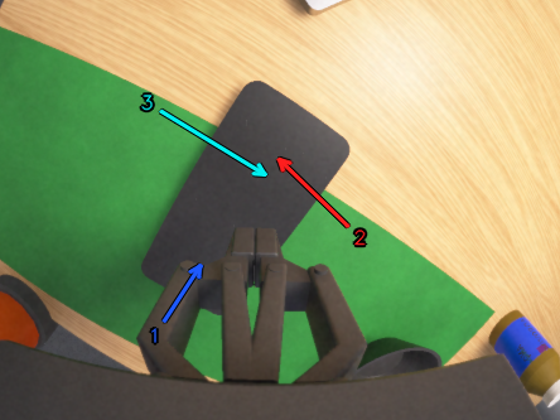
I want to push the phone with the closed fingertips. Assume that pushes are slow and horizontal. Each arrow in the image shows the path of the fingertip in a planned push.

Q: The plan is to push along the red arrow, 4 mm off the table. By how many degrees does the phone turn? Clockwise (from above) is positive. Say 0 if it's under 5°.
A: -25
